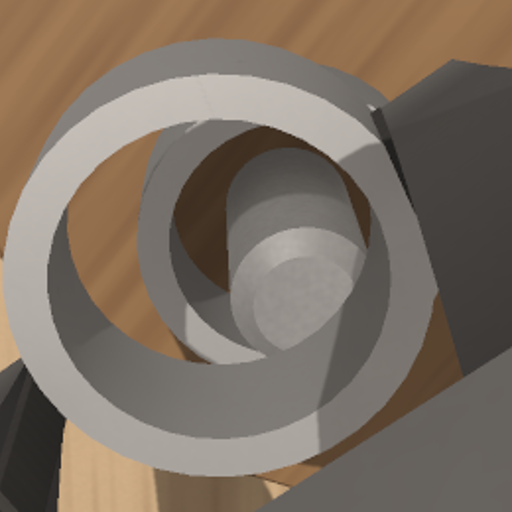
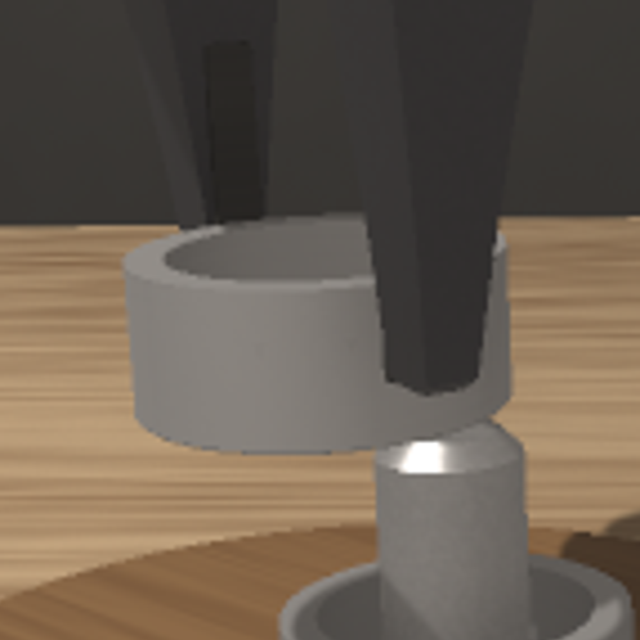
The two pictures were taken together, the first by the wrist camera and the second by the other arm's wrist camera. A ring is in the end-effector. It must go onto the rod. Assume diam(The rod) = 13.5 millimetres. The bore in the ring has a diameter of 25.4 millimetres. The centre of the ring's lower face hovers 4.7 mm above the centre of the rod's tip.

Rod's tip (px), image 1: [306, 306]
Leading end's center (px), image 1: [219, 226]
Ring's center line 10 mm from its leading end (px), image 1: [219, 269]
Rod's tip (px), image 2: [448, 429]
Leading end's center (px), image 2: [325, 401]
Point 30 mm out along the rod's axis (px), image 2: [433, 90]
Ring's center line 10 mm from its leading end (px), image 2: [318, 286]
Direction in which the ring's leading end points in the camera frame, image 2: [0.03, 0.97, 0.24]
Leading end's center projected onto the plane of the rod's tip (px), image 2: [328, 455]
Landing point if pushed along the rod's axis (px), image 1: [218, 208]
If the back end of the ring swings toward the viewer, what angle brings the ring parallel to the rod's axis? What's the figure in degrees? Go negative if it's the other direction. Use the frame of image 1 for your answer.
0.0
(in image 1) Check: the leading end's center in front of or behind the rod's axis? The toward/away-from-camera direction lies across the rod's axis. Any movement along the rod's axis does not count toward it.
In front
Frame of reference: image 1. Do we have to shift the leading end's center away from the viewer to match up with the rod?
Yes
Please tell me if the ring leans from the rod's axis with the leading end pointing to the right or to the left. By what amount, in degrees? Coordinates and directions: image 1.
0.6° right
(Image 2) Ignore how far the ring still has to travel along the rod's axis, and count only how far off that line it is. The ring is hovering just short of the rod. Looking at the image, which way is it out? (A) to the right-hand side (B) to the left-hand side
B
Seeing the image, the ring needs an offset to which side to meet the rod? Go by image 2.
The right
